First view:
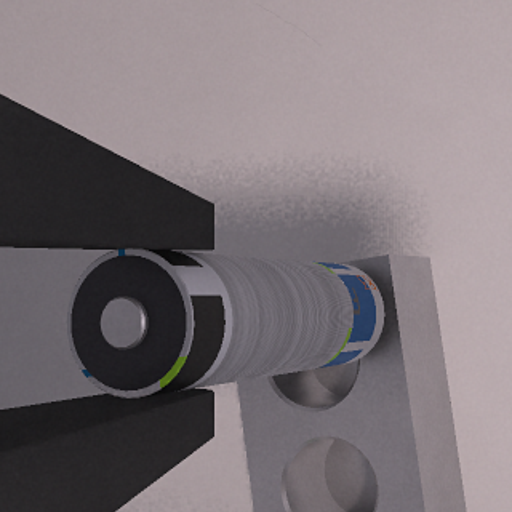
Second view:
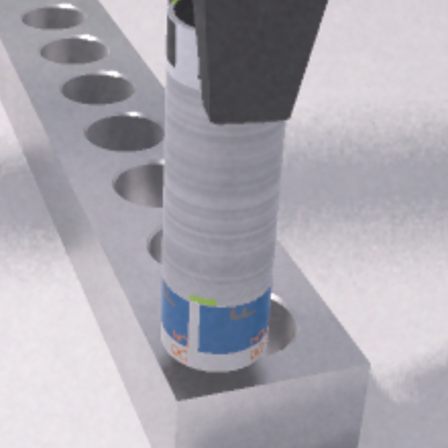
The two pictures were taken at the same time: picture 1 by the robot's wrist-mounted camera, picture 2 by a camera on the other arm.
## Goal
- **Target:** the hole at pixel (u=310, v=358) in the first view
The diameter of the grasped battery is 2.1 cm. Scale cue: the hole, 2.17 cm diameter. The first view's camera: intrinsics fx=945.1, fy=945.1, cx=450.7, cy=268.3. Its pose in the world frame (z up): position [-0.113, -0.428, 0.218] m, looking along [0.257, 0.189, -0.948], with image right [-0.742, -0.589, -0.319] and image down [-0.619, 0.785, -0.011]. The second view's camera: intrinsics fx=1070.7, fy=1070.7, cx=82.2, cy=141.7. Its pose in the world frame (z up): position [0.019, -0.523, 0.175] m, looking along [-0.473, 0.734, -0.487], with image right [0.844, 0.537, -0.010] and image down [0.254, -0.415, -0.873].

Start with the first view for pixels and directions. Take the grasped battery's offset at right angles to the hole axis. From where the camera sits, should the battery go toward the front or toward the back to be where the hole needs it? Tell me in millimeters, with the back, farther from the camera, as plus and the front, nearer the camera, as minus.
+10 mm
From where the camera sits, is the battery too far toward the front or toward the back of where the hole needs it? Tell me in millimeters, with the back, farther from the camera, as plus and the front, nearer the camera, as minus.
-10 mm
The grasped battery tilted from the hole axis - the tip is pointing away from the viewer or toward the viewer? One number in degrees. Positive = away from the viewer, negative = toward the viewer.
1
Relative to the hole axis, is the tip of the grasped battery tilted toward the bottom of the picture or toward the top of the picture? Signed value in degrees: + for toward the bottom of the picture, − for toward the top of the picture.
1
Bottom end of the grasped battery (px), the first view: (338, 313)
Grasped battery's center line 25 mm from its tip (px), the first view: (281, 316)
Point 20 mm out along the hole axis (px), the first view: (264, 366)
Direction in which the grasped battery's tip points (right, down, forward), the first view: [0.31, 0.03, 0.95]
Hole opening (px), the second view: (243, 320)
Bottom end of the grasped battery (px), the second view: (213, 337)
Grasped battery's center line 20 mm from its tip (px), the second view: (217, 255)
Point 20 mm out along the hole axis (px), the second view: (249, 240)
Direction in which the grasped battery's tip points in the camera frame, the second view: [0.02, 0.86, 0.50]
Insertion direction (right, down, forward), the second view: [0.01, 0.87, 0.49]
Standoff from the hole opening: 4 mm
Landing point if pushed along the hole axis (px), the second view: (212, 354)
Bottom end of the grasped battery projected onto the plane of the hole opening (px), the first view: (347, 313)
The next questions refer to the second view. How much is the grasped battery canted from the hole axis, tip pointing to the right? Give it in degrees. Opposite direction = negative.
0
